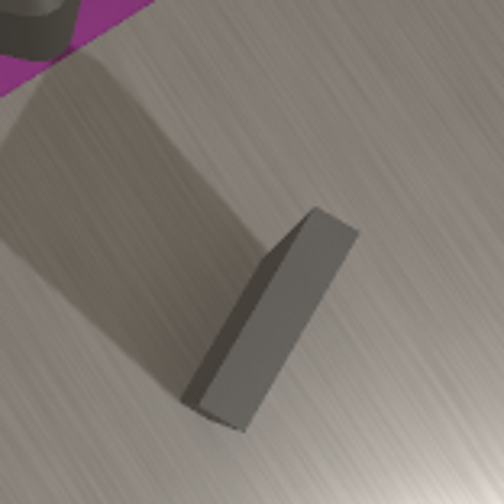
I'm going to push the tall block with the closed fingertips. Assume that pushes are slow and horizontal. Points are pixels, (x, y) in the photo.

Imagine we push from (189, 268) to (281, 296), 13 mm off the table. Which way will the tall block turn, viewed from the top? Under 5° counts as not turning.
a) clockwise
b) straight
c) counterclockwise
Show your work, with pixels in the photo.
In the photo, it goes mostly right.
The center of mass is at (254, 331). Projected to the push's height, it's at (239, 338).
The push's line passes above the center of mass.
Pushing right, above the center of mass, turns it clockwise.
Answer: a
